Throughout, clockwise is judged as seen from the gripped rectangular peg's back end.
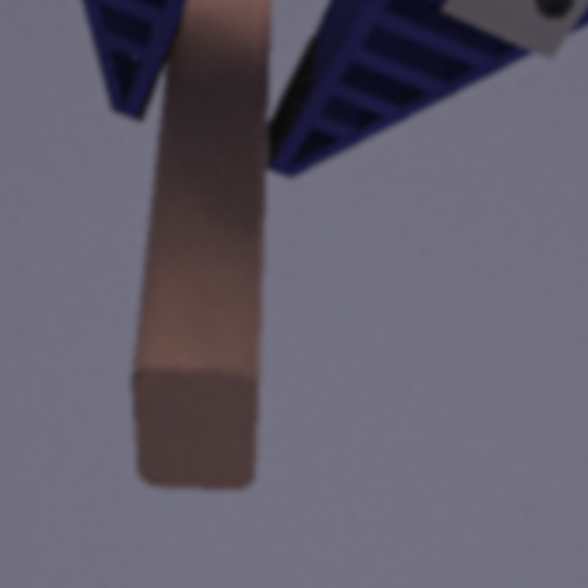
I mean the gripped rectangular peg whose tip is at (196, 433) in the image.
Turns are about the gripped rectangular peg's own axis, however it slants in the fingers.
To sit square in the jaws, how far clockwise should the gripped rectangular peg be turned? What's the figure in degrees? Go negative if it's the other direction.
-19
